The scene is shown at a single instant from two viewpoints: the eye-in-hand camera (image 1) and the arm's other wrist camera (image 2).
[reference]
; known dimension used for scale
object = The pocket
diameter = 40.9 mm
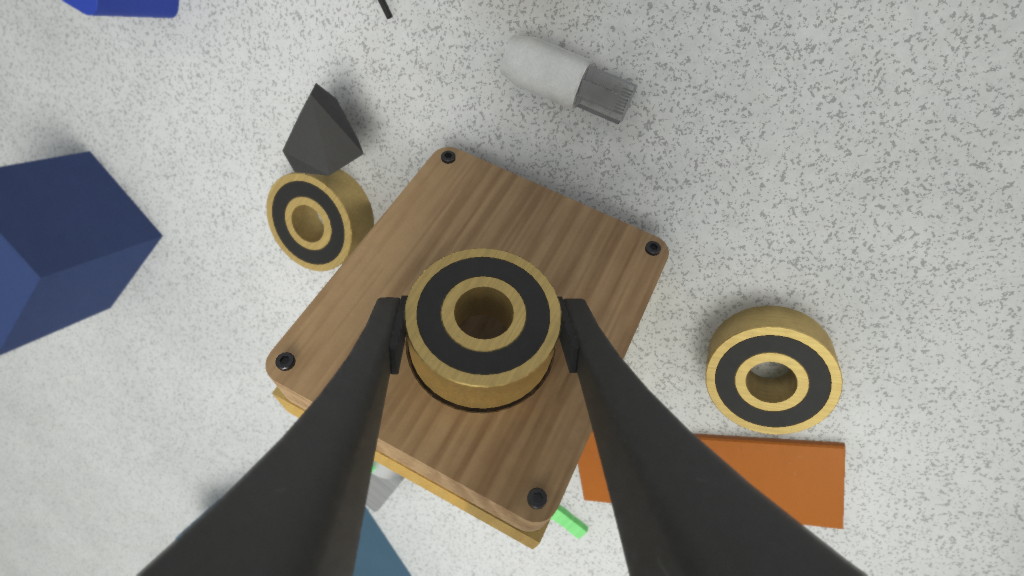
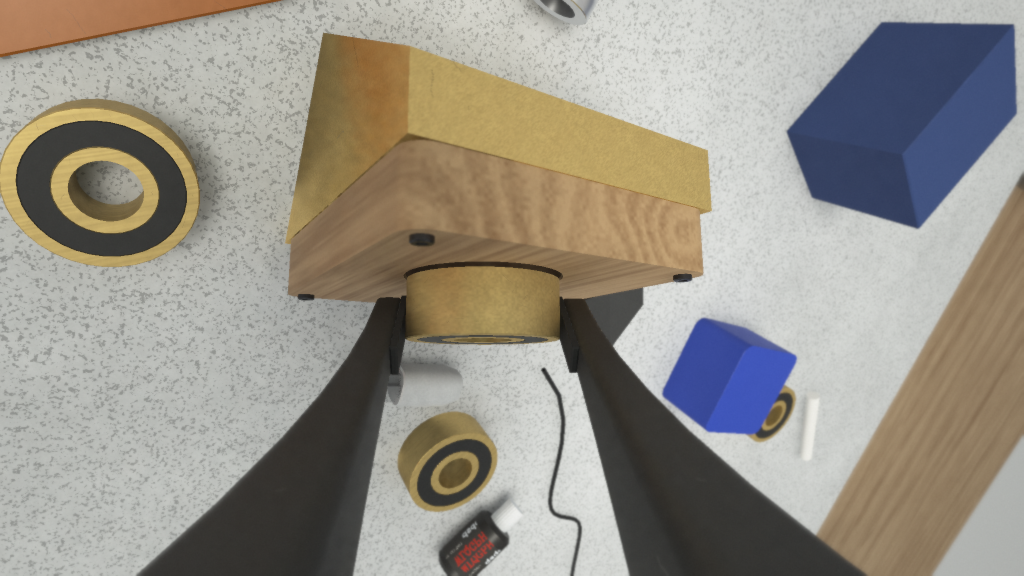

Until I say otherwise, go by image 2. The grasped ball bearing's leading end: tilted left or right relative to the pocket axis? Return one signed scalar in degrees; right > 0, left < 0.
0
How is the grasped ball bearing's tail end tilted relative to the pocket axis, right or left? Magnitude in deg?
0°
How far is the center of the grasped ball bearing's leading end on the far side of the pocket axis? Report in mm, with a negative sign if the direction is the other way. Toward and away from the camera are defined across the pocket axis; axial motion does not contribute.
0.1
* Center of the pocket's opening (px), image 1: [481, 340]
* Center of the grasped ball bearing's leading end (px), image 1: [482, 338]
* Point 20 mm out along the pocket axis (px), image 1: [483, 306]
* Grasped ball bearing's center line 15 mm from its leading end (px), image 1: [483, 313]
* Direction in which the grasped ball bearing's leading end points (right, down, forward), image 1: [-0.09, 0.51, 0.86]
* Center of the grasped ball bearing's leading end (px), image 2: [483, 281]
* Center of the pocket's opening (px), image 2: [483, 278]
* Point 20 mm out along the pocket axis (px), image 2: [483, 353]
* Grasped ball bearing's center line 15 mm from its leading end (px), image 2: [483, 338]
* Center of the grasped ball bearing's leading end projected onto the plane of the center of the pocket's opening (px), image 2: [483, 278]
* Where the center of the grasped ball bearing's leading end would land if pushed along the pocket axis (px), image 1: [481, 340]
